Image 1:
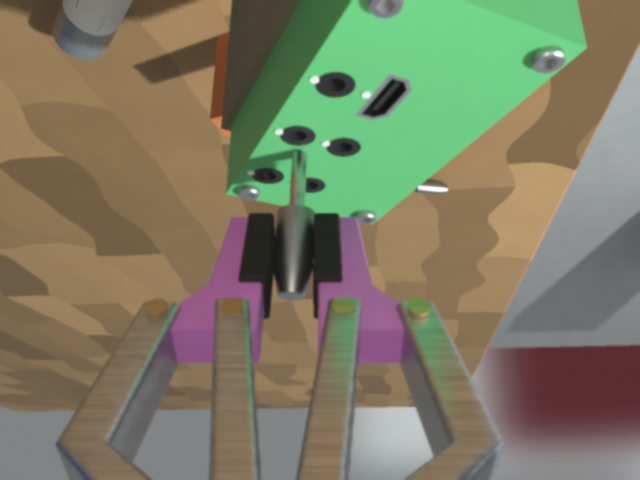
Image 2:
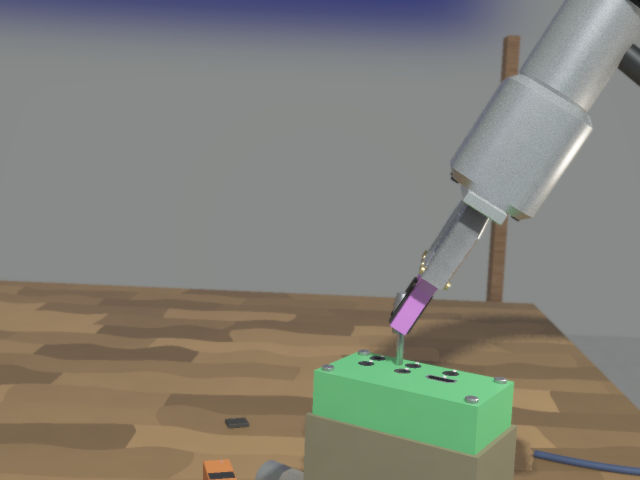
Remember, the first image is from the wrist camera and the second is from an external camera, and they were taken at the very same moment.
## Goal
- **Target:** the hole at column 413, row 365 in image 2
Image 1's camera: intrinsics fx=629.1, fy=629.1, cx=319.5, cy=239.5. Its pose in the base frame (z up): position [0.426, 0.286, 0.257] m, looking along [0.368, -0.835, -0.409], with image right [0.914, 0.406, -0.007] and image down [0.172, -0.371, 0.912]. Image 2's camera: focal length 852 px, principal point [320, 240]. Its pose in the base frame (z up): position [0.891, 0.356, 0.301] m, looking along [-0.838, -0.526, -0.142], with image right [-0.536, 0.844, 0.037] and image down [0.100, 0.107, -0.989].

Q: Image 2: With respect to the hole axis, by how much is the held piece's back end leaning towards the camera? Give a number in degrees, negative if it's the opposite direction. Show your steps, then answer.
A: If it were straight, the held piece would be seen about 74° from end-on
It's seen about 76° from end-on
Its back end leans 76 - 74 = 2° away from the camera, so its leading end points towards the camera
Answer: -2
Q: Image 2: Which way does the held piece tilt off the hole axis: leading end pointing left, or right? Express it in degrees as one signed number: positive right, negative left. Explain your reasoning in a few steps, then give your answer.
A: Leading end at [399, 364]
30 mm back along its center line: [402, 311]
If it were straight, that would be at [401, 311]
The difference has a component of 0.2 px right
At about 1.83 px/mm, that's 0.2 / 1.83 = 0.1 mm
Its back end leans asin(0.1 / 30) = 0° that way
Answer: 0
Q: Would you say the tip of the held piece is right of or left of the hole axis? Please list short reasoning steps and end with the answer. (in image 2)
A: Leading end at [399, 364], hole at [413, 365]
Gap along the axis ≈ 0.2 mm
Pushed straight in, it lands at [398, 364]
Its miss has a component of 14.2 px left
Scale that way ≈ 1.82 px/mm
Offset = 14.2 / 1.82 = 7.8 mm
Answer: left
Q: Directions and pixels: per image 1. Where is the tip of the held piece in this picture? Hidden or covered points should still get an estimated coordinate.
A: [300, 152]
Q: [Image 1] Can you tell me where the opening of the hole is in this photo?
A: [297, 135]
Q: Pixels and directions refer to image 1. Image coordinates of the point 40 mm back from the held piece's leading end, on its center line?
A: [291, 295]
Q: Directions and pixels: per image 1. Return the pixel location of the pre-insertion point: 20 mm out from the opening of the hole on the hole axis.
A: [296, 205]
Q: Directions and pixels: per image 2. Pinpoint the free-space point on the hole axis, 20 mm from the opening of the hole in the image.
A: [415, 330]
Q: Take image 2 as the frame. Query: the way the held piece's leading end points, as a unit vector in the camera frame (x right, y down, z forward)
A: [-0.05, 0.99, 0.11]
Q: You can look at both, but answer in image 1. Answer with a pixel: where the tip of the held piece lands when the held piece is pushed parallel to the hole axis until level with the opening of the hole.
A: [300, 152]
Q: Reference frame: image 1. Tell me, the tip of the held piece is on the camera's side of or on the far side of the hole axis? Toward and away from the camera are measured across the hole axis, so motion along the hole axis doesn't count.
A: far side
